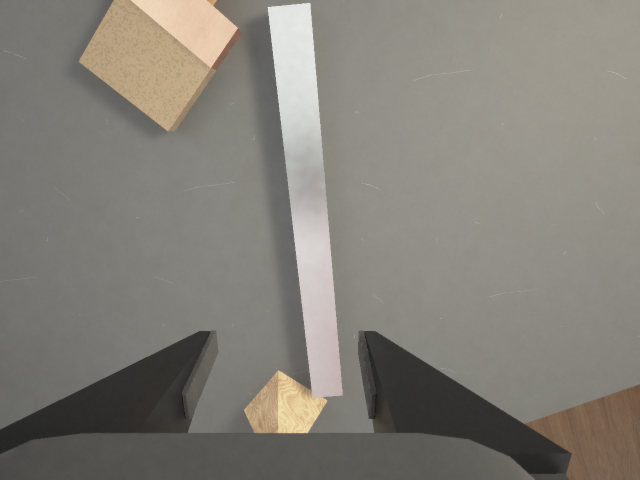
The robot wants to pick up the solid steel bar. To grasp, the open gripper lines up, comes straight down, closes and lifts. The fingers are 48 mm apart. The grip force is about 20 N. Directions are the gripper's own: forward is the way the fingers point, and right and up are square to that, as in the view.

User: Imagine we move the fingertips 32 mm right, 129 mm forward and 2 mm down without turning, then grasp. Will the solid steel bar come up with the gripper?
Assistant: No.

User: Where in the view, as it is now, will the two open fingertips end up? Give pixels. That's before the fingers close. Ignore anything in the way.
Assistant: (313, 232) and (386, 232)

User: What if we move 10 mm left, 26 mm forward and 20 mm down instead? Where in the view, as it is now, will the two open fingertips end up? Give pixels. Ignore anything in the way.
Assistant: (214, 346) and (327, 346)

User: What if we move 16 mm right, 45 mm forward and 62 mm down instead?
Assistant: (280, 395) and (375, 395)

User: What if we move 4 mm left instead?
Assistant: (206, 341) and (346, 341)

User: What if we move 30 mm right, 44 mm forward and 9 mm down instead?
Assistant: (307, 302) and (412, 302)

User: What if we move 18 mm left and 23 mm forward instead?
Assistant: (186, 308) and (306, 308)

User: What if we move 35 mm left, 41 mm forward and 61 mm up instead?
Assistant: (142, 147) and (265, 147)

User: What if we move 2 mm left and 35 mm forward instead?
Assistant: (234, 294) and (346, 294)
